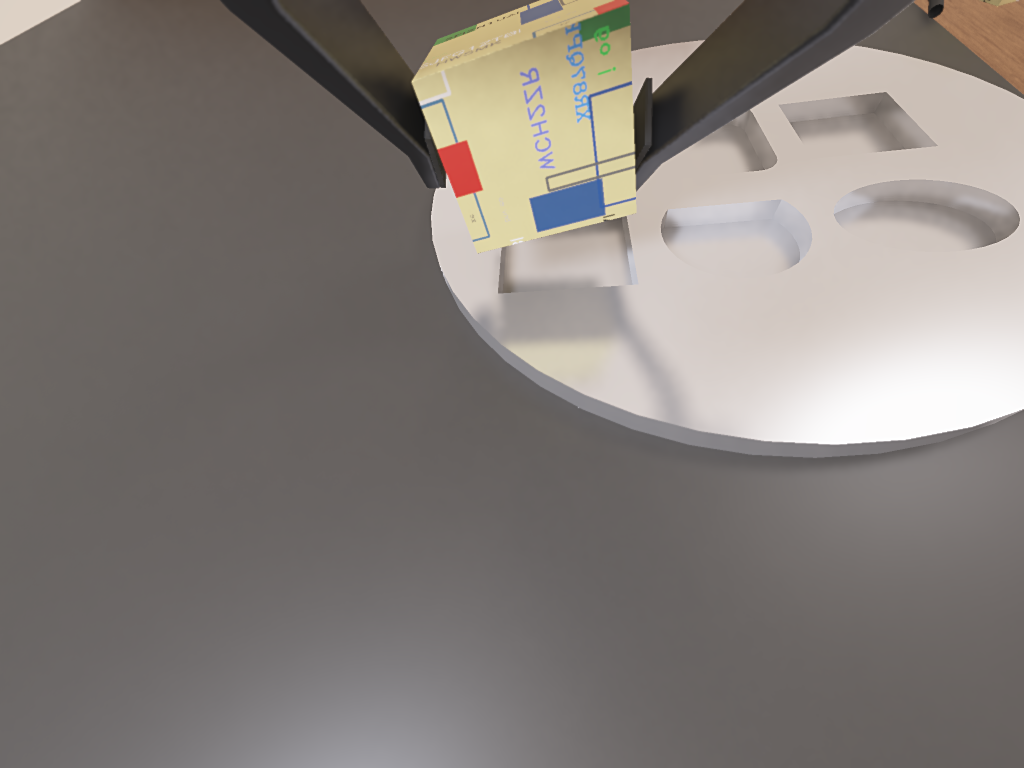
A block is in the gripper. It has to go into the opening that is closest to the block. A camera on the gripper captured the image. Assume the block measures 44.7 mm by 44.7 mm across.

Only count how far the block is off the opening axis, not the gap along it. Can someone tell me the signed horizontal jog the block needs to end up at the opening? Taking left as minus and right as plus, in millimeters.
+5 mm
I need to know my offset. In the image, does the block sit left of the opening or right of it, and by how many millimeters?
Left of it, 5 mm
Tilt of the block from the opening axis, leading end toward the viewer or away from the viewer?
Toward
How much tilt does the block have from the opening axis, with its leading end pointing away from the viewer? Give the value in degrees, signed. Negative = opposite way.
-8
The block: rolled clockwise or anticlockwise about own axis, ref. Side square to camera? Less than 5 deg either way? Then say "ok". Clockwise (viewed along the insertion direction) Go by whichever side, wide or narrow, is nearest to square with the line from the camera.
ok
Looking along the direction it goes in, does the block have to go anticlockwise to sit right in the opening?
No
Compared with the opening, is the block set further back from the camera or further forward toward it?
Further forward
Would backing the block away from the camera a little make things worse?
No
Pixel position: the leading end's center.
[548, 197]
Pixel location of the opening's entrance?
[564, 242]
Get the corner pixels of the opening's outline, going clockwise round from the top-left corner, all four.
[504, 208], [623, 197], [638, 284], [497, 293]
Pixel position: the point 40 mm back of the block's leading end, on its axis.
[515, 34]
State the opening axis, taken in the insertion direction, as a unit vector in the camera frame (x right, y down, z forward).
[0.13, 0.52, 0.85]
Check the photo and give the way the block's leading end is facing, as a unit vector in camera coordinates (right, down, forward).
[0.27, 0.62, 0.74]
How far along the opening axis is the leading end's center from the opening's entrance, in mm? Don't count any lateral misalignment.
22 mm
